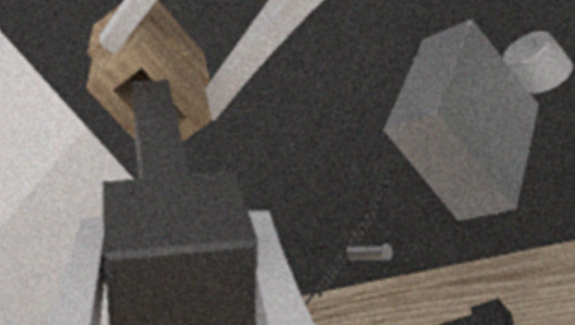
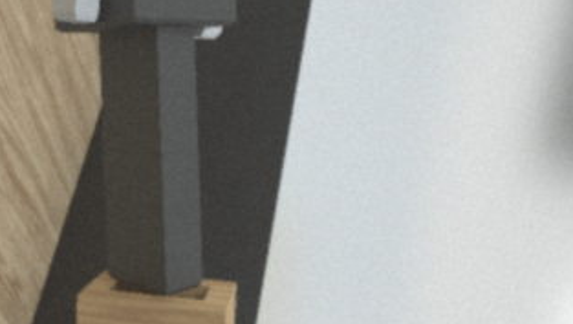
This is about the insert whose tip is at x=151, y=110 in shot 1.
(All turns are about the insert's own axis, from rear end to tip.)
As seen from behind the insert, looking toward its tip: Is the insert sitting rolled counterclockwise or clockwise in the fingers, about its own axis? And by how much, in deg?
0°
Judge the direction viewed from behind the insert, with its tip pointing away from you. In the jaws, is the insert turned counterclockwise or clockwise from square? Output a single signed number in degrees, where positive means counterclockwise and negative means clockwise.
0
